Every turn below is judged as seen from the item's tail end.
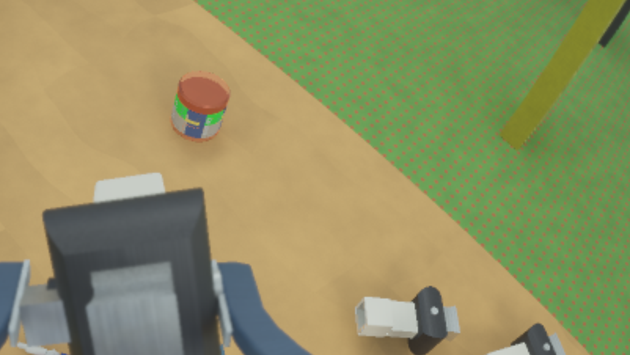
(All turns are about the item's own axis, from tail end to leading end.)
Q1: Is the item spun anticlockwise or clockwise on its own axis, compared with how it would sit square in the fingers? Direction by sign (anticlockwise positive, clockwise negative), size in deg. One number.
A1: 9
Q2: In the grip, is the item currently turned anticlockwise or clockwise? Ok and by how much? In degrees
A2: anticlockwise, 9°
